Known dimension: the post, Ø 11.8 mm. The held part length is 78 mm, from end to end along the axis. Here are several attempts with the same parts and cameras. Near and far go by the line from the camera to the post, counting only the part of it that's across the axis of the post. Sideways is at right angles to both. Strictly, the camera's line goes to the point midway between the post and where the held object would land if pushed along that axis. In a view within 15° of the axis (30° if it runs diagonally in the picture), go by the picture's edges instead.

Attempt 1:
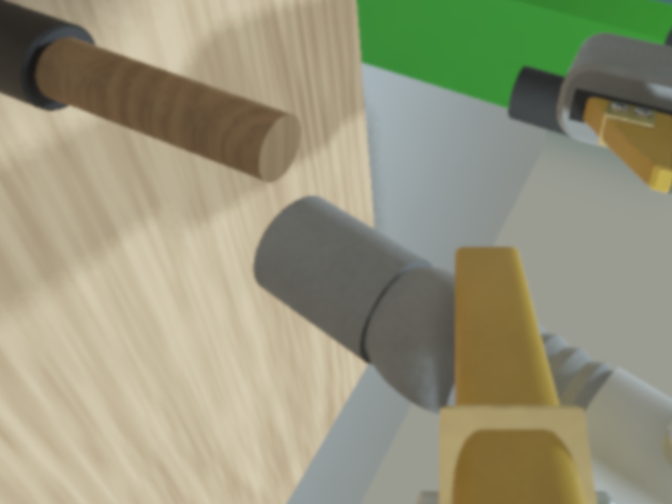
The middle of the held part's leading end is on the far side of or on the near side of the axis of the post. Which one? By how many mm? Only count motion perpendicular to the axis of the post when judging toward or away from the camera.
4.1 mm to the far side
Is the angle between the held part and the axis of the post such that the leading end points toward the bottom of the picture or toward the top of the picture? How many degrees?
8 degrees up
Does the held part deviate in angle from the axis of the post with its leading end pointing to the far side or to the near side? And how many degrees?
10 degrees to the far side
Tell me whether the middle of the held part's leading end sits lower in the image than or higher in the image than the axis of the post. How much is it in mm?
13.3 mm lower
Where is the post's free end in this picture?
(280, 148)
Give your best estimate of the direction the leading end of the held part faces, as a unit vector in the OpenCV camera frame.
[-0.80, -0.37, 0.48]
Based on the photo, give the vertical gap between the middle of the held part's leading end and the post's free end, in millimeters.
6.5

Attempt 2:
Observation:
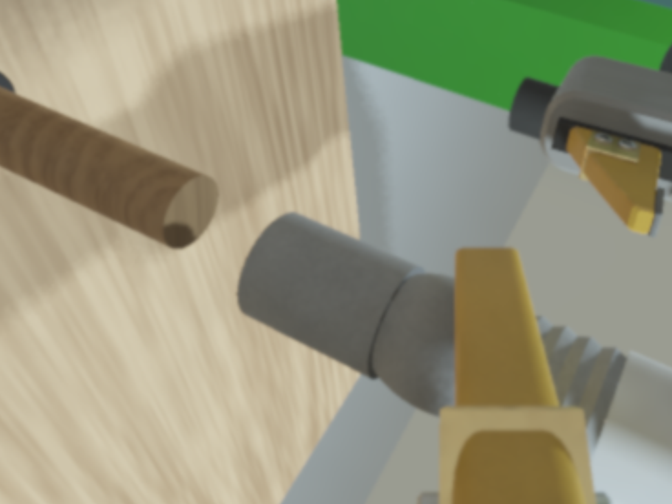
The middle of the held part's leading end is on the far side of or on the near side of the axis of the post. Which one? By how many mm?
8.5 mm to the far side
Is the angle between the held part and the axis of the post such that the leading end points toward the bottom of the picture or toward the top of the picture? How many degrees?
0 degrees
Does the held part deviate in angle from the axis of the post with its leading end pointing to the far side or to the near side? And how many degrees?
0 degrees
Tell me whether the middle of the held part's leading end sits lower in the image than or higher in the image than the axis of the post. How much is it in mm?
1.9 mm lower
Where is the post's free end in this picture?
(192, 212)
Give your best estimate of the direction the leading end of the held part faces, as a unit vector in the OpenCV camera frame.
[-0.89, -0.31, 0.33]
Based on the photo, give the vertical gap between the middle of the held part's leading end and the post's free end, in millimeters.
11.4

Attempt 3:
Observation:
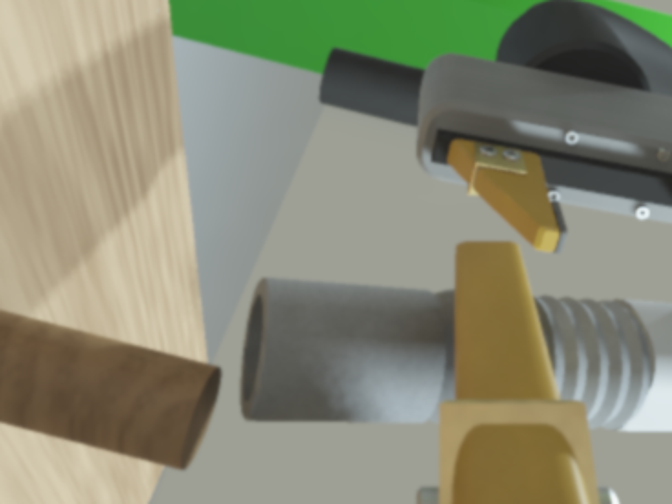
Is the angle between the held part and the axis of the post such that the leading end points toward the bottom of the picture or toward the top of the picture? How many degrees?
12 degrees down
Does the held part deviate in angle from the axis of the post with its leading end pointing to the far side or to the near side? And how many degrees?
17 degrees to the near side
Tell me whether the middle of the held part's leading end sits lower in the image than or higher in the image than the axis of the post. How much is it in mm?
9.0 mm higher
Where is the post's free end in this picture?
(202, 417)
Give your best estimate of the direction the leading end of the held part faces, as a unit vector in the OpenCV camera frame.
[-0.92, -0.16, -0.35]
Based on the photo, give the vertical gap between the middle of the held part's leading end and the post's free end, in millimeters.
3.1

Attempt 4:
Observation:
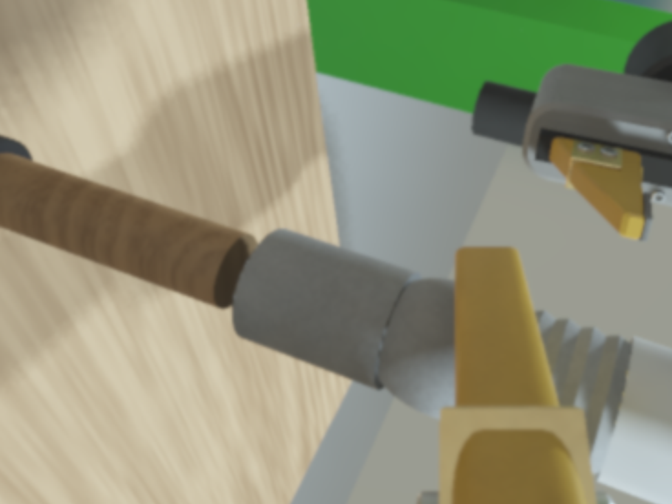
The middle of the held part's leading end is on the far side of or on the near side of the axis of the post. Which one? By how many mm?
0.3 mm to the far side
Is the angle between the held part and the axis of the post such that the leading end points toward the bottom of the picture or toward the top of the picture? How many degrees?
0 degrees
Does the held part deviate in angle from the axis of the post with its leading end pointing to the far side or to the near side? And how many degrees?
0 degrees
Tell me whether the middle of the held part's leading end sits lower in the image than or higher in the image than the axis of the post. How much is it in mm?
0.2 mm lower
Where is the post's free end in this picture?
(236, 271)
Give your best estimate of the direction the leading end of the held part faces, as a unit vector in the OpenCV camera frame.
[-0.93, -0.25, 0.26]
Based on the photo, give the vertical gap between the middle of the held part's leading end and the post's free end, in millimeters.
4.6

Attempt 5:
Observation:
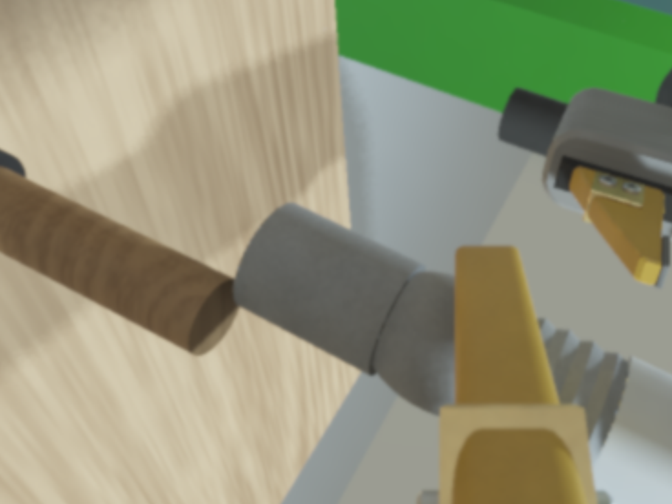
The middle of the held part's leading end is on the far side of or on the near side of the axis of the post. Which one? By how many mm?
1.1 mm to the far side
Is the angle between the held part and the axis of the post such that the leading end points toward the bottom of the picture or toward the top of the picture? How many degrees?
2 degrees up
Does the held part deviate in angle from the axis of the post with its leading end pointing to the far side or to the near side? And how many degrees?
4 degrees to the near side
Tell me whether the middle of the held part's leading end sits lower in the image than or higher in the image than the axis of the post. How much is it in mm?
11.2 mm higher
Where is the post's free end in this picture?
(216, 317)
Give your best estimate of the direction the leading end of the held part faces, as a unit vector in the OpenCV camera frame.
[-0.89, -0.37, 0.25]
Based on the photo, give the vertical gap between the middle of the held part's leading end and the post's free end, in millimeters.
1.9

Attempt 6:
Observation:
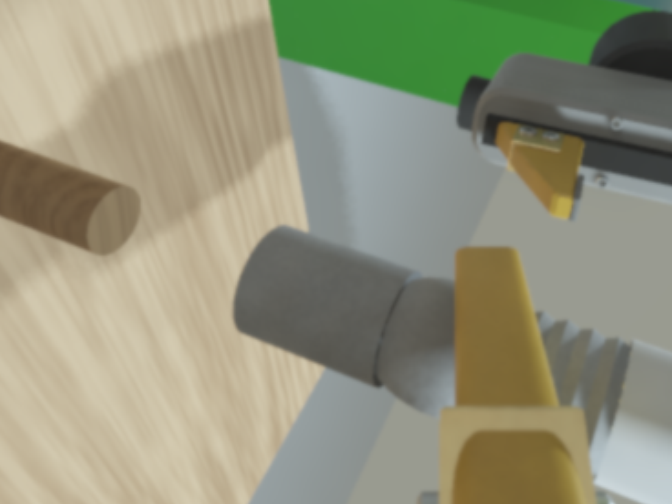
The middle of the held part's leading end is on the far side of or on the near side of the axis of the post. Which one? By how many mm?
0.0 mm
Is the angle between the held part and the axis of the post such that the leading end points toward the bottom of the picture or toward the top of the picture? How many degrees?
0 degrees
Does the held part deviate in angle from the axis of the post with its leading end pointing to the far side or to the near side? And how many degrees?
0 degrees
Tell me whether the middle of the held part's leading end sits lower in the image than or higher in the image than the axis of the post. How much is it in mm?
0.1 mm lower
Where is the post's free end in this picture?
(115, 220)
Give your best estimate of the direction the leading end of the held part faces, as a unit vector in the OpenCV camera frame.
[-0.93, -0.26, 0.27]
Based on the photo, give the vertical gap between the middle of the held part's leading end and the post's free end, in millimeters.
28.4

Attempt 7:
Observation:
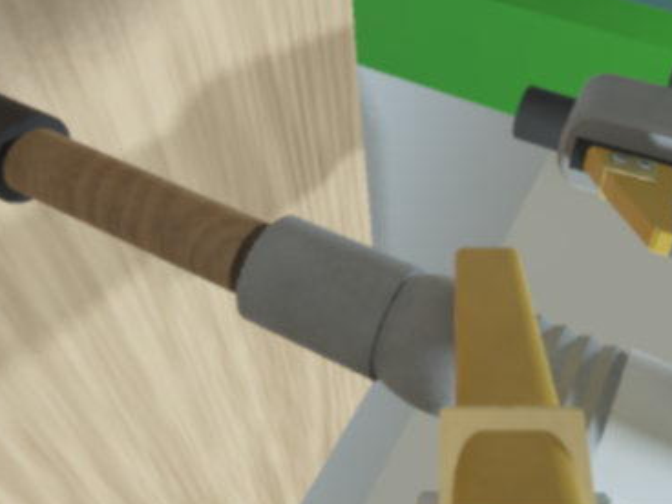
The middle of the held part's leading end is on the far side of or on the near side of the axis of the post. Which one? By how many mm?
0.0 mm
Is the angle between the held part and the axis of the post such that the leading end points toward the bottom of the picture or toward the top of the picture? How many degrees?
0 degrees
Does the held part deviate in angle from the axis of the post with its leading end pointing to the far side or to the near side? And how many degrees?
0 degrees
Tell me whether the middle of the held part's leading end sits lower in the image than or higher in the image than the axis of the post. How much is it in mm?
0.0 mm
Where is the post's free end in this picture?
(253, 258)
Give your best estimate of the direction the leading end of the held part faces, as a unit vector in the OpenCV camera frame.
[-0.90, -0.30, 0.31]
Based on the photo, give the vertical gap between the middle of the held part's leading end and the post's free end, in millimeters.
3.1
